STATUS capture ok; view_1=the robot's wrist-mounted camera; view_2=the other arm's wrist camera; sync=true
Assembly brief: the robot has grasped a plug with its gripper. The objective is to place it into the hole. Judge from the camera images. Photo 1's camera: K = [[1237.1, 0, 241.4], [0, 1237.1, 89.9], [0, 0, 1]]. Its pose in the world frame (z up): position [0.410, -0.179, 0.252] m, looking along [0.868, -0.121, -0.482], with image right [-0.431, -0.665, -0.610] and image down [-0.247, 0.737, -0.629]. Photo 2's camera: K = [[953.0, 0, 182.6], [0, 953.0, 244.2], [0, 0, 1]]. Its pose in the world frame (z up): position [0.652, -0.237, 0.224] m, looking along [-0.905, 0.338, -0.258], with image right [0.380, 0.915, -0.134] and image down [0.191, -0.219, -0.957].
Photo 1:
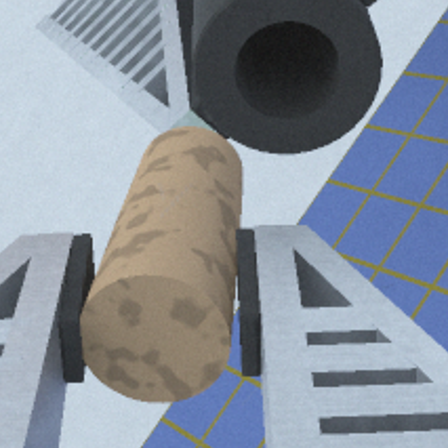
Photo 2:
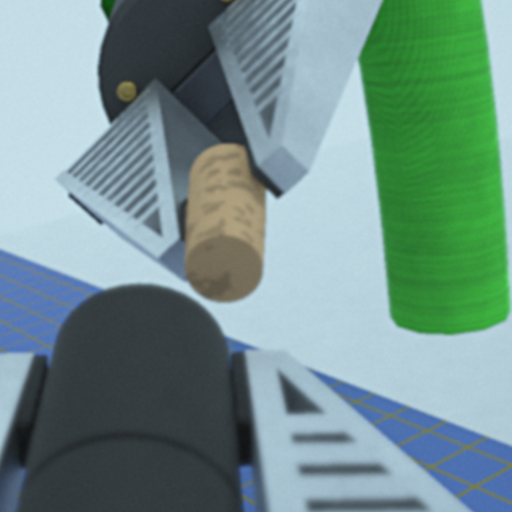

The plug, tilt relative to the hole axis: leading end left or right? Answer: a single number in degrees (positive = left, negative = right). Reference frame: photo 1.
-6

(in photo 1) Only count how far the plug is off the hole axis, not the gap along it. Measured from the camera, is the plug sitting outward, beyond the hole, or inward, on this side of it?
Outward
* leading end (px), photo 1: (191, 172)
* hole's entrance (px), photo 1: (287, 71)
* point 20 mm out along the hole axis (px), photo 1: (299, 145)
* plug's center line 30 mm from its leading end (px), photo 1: (155, 331)
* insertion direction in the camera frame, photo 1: [-0.03, -0.41, 0.91]
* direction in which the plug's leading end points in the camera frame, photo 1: [0.07, -0.41, 0.91]
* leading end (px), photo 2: (223, 269)
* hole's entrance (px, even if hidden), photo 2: (141, 360)
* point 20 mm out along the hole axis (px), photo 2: (146, 291)
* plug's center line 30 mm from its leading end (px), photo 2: (228, 183)
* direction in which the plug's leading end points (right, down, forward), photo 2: [-0.06, 0.48, -0.88]
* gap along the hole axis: 16.9 mm
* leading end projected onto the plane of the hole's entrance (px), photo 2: (229, 326)
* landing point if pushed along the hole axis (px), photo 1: (192, 108)

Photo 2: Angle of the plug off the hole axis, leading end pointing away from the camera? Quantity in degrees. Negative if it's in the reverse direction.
4
